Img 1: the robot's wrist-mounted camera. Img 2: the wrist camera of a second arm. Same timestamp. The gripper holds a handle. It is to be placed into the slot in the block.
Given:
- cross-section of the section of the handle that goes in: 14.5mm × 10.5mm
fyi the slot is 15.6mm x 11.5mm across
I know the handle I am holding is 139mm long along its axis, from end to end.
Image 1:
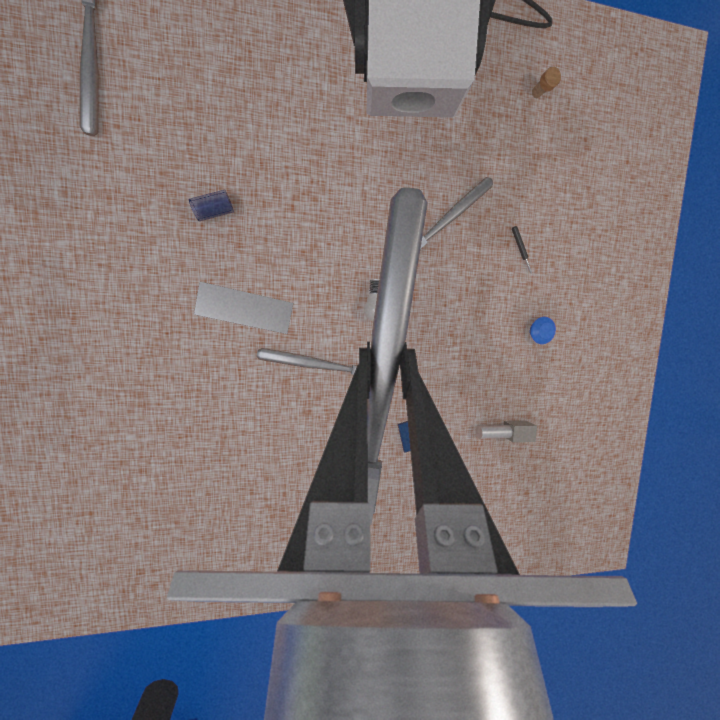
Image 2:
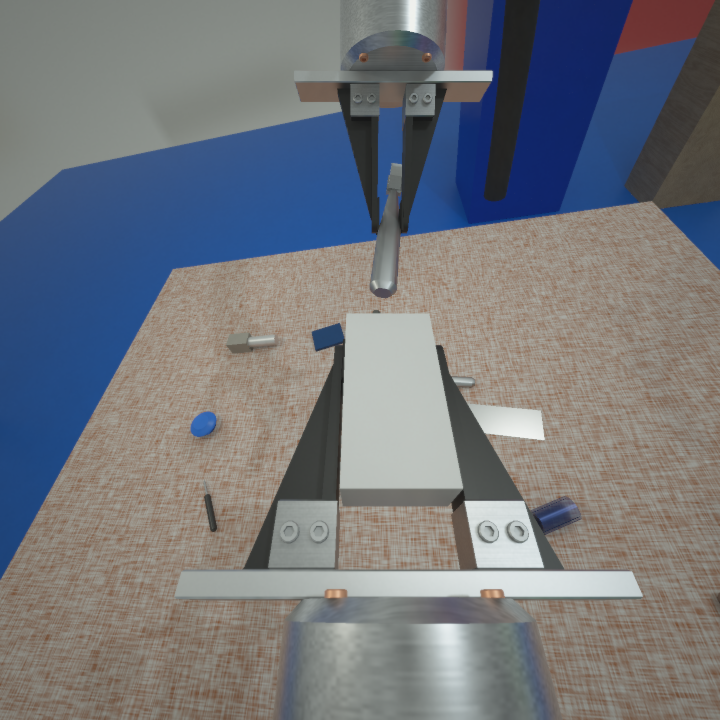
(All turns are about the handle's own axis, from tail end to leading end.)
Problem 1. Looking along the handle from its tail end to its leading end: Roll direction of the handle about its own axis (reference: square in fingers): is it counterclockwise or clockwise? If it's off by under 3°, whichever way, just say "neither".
Counterclockwise
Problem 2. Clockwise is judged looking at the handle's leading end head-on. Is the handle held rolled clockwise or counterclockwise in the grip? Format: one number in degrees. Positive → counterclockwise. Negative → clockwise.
-6
